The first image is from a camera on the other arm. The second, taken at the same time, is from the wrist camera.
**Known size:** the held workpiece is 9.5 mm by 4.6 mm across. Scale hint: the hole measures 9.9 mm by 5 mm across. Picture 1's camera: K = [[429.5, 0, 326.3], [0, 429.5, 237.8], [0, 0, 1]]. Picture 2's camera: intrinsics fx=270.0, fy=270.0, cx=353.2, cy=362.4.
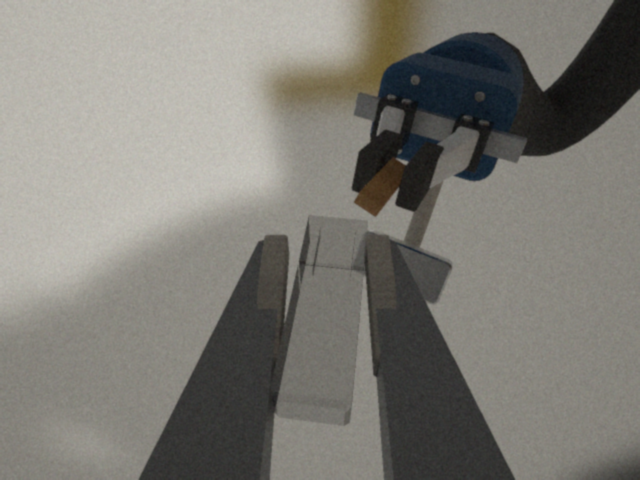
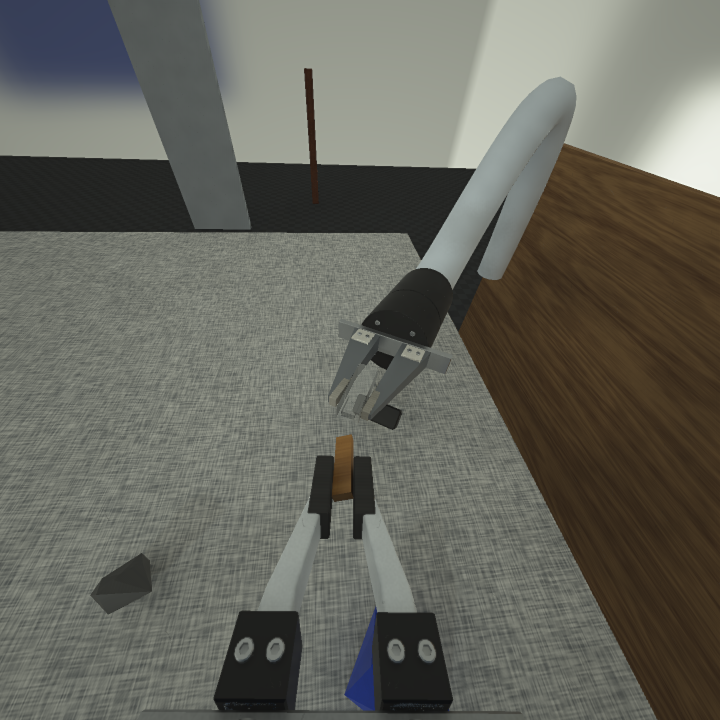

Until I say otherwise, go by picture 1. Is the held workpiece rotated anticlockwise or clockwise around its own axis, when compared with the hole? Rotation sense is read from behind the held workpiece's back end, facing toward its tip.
Anticlockwise
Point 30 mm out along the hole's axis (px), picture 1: (347, 166)
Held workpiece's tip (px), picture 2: (344, 438)
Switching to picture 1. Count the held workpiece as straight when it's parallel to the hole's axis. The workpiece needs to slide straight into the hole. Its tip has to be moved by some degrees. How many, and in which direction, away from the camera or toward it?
15 degrees, away from the camera.
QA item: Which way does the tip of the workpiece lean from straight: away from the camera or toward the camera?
The tip leans 15° toward the camera.
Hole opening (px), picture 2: (347, 415)
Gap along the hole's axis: 26.7 mm
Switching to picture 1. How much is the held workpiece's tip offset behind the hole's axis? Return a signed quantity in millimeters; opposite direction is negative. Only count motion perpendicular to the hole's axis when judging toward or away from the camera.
13.2
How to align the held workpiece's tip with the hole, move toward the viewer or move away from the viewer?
Toward
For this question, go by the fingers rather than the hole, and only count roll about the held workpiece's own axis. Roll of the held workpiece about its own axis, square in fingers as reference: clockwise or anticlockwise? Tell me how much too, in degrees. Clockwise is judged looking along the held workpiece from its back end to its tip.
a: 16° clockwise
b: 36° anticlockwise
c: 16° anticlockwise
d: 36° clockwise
c
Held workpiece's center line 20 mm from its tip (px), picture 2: (343, 465)
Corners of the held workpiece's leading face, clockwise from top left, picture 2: (336, 437), (351, 434), (353, 440), (338, 443)
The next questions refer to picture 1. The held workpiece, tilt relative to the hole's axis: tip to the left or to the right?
Left
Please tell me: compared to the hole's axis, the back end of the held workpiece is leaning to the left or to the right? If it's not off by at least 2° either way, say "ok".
Right
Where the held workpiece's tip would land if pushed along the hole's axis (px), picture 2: (359, 406)
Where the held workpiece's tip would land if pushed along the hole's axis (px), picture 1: (361, 264)
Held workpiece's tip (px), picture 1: (367, 205)
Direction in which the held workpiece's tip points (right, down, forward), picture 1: [-0.42, 0.46, -0.78]
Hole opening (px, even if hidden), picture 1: (337, 232)
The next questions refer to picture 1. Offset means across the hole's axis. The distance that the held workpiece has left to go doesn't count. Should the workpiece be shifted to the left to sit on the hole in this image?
Yes
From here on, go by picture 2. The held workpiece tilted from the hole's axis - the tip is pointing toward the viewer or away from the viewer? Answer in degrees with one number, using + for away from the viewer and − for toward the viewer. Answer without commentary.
19
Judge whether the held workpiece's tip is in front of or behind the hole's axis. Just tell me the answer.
In front
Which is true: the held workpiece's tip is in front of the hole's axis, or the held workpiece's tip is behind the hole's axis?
In front
